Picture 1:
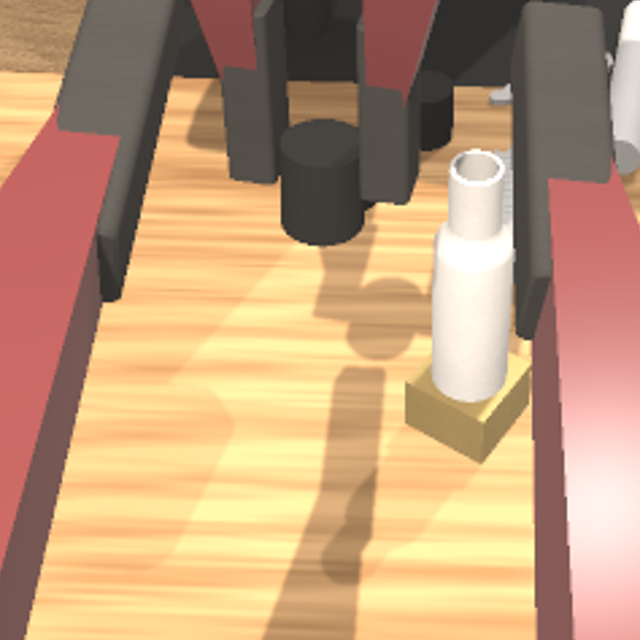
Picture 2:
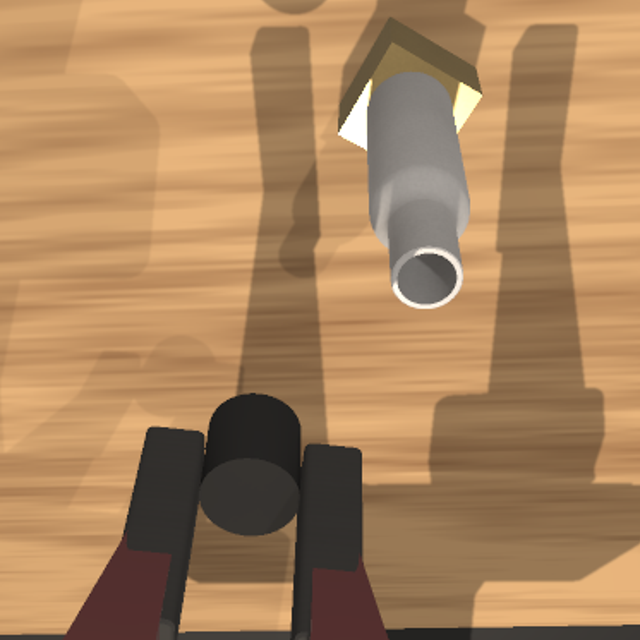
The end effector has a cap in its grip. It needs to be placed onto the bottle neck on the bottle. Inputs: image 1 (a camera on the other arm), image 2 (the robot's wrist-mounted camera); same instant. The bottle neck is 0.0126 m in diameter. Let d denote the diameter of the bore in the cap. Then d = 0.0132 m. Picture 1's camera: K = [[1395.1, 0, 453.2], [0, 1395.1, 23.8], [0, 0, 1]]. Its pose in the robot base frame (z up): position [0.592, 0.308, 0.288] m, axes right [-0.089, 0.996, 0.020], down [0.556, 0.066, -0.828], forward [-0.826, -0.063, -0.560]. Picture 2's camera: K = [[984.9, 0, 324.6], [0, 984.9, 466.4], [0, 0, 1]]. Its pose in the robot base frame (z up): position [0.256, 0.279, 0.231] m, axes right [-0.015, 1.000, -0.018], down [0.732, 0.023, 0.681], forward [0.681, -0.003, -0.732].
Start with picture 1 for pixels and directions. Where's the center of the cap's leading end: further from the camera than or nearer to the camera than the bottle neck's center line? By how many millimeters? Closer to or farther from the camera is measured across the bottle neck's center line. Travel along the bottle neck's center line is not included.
25.6 mm nearer
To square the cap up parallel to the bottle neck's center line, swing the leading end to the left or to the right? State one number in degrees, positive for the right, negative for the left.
2
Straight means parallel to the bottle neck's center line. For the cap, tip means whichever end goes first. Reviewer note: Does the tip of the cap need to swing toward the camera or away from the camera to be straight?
The tip needs to swing 5° away from the camera.
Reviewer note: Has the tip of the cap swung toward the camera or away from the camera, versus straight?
The tip has swung 5° toward the camera.
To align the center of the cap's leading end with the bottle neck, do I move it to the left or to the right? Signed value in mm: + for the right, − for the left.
33.5
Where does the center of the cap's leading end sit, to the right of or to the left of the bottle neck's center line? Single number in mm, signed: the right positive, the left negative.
-33.5
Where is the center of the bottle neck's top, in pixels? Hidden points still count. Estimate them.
(476, 167)
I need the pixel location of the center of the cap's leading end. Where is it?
(322, 221)
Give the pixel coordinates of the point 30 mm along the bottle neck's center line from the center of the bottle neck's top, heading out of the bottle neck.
(480, 59)
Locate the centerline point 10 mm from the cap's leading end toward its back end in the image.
(323, 182)
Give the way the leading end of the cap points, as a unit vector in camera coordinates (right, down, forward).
[-0.05, 0.87, 0.49]
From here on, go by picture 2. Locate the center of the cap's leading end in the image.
(255, 430)
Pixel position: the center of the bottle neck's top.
(427, 279)
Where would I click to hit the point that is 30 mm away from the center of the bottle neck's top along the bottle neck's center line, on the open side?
(438, 387)
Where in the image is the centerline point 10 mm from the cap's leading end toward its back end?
(252, 463)
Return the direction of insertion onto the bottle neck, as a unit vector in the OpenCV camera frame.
[0.02, -0.68, 0.73]
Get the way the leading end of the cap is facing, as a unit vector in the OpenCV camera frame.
[-0.01, -0.62, 0.79]
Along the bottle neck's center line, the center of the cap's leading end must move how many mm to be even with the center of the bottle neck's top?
7.0 mm
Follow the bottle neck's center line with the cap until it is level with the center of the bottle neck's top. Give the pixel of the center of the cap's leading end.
(257, 407)
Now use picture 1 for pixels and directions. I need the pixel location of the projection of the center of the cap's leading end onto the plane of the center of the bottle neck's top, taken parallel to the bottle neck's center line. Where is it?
(323, 245)
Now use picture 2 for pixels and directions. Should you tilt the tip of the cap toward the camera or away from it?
toward
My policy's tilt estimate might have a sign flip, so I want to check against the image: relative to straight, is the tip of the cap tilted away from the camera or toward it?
The tip is tilted away from the camera.
